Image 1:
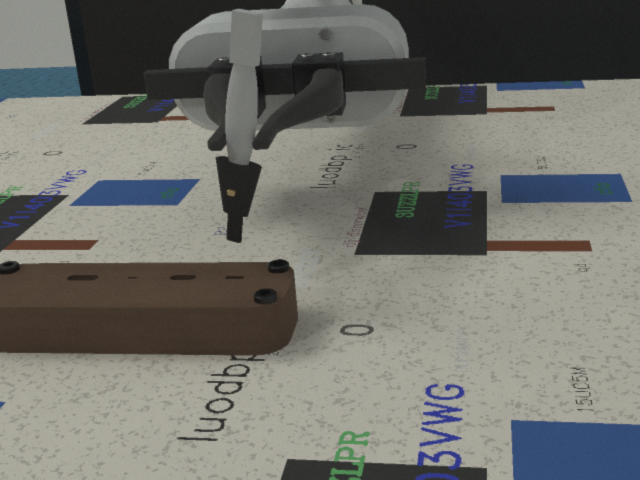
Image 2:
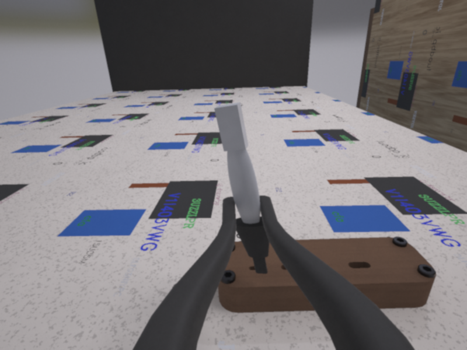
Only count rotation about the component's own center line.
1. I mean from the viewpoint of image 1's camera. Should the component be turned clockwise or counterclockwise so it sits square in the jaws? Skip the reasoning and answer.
Counterclockwise

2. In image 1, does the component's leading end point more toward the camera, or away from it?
Away

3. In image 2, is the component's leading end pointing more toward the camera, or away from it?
Away
